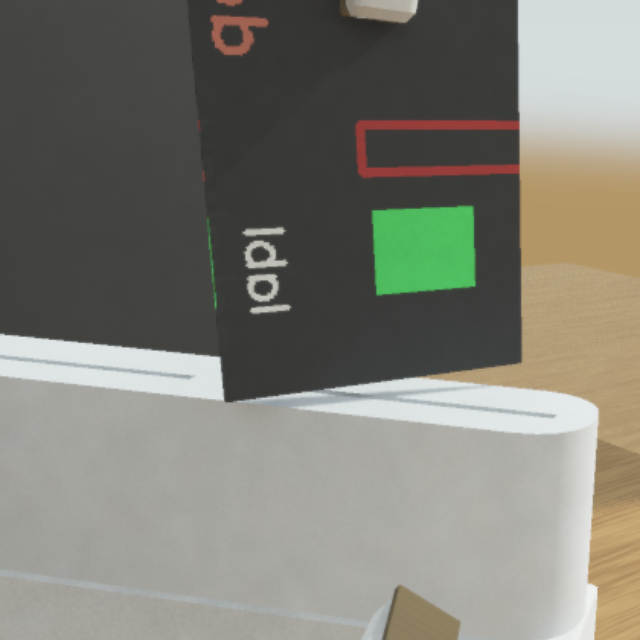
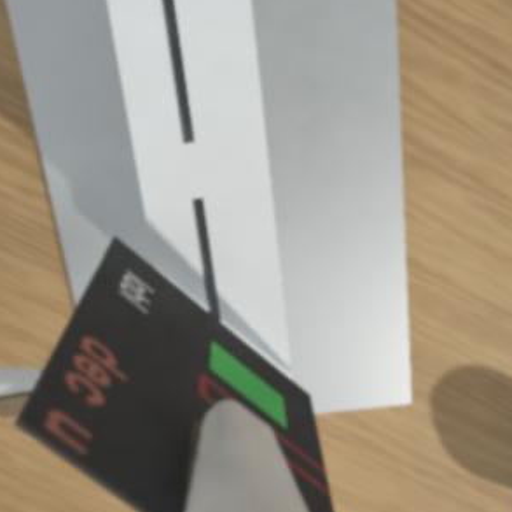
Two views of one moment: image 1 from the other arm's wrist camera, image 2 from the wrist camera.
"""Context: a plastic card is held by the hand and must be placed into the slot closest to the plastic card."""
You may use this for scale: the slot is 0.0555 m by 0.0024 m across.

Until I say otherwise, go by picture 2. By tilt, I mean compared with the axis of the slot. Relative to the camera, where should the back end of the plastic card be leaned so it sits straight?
Away from the camera
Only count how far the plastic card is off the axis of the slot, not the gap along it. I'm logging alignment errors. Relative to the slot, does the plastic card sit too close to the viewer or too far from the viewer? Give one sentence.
It sits too close to the viewer.
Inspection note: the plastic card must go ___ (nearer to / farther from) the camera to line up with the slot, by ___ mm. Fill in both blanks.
Farther from, 2.7 mm
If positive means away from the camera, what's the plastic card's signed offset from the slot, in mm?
-2.7 mm
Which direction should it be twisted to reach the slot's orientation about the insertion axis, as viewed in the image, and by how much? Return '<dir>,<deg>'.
clockwise,42
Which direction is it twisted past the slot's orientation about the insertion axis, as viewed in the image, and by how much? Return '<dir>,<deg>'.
counterclockwise,42
